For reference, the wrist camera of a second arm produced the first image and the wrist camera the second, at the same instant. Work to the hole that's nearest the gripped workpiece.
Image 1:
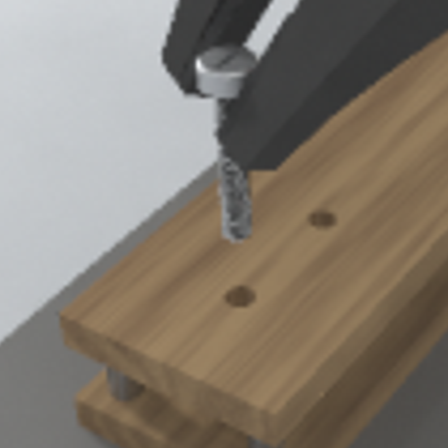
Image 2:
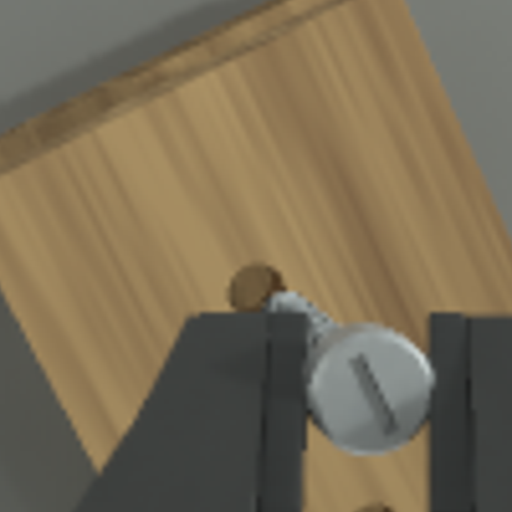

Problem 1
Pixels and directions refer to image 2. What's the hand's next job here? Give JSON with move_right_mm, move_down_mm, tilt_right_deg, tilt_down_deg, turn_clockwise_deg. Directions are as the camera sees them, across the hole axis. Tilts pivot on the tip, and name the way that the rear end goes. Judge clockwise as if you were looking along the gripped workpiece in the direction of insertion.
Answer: {"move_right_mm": 0.1, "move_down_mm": 0.0, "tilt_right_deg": 0, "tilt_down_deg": 0, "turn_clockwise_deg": 0}
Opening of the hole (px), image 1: (240, 296)
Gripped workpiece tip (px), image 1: (237, 233)
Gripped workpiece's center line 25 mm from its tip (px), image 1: (228, 69)
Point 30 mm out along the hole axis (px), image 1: (230, 111)
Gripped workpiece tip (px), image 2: (285, 318)
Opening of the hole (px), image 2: (257, 292)
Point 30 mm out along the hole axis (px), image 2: (347, 370)
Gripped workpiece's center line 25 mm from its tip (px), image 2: (368, 390)
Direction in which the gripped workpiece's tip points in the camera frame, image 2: [-0.23, -0.23, 0.95]
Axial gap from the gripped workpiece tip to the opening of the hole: 11 mm
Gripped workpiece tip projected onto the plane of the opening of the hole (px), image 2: (255, 292)
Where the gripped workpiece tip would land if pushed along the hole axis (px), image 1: (240, 297)
